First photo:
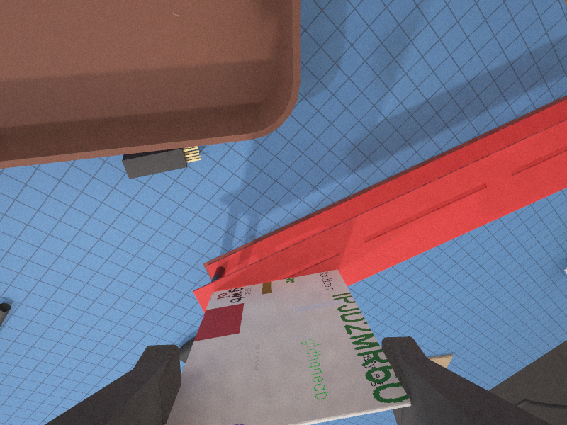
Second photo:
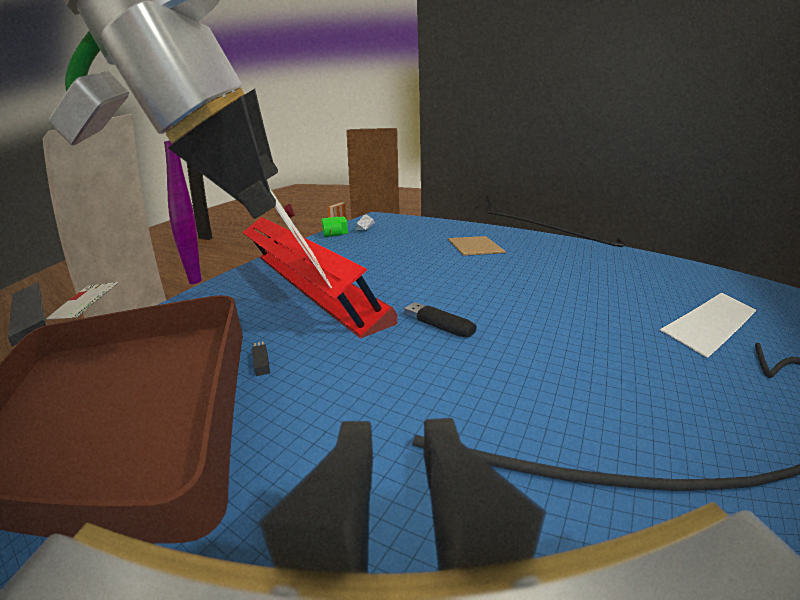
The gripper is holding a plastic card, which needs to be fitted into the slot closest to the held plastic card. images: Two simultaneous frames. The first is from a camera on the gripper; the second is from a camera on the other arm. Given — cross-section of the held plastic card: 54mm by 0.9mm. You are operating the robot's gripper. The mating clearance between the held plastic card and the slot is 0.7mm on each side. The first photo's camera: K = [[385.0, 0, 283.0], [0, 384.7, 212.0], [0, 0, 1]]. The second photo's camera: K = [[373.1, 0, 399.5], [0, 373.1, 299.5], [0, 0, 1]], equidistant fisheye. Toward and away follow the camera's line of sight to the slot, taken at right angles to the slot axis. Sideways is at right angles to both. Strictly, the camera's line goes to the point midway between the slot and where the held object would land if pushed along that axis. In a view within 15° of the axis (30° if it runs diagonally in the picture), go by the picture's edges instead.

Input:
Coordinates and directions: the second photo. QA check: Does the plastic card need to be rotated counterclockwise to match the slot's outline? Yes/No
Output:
Yes

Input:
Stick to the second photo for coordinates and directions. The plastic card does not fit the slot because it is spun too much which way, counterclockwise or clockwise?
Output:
clockwise

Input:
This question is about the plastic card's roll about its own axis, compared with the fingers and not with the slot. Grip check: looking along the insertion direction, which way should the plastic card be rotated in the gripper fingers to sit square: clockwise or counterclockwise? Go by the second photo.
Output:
Clockwise

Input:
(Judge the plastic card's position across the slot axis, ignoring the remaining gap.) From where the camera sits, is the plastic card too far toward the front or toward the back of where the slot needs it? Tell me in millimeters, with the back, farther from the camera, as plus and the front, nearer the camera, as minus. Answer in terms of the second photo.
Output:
-2.4 mm

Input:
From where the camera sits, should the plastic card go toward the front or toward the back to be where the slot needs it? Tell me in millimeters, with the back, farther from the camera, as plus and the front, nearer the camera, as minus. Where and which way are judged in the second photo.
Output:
+2.4 mm
